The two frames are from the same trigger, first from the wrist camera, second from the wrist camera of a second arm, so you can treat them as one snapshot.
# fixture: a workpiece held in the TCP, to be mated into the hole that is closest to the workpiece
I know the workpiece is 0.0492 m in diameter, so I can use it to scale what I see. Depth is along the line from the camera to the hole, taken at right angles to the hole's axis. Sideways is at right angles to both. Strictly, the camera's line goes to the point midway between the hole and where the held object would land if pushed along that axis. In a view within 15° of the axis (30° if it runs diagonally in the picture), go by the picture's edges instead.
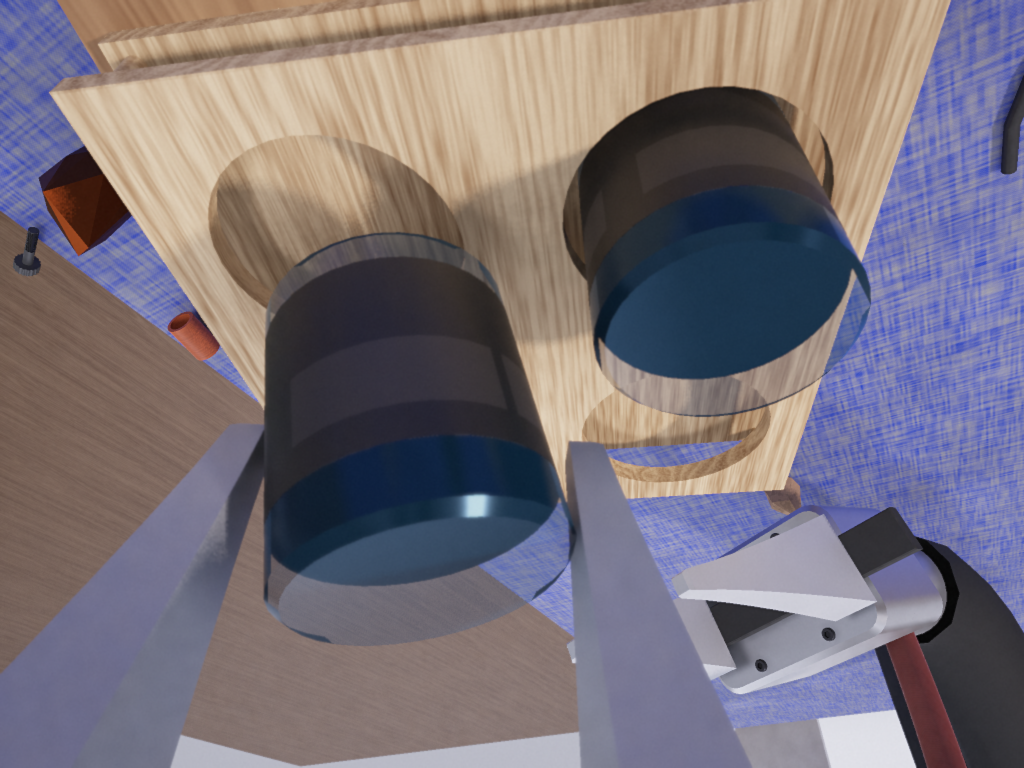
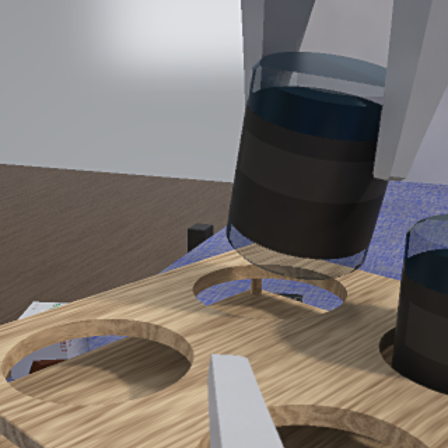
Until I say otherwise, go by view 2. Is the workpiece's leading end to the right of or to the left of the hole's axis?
right
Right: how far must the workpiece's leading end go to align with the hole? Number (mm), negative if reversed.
-8.6
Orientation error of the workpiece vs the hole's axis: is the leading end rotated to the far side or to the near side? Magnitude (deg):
11° to the far side
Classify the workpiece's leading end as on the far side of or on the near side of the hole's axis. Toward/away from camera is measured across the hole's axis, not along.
near side
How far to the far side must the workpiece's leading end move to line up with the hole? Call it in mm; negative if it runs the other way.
11.0
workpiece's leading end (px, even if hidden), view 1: [388, 320]
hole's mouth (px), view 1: [340, 251]
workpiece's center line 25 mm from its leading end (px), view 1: [402, 412]
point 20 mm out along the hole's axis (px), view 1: [322, 310]
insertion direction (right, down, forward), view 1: [0.01, -0.76, 0.65]
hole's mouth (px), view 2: [268, 288]
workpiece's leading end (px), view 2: [294, 245]
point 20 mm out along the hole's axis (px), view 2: [270, 238]
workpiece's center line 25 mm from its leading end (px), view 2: [309, 179]
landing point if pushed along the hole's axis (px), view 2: [291, 300]
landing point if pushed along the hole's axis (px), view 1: [400, 258]
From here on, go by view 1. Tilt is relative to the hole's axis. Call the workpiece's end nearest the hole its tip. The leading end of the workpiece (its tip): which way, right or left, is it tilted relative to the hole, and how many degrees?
Left, 14°
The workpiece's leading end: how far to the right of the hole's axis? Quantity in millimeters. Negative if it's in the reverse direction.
13.6
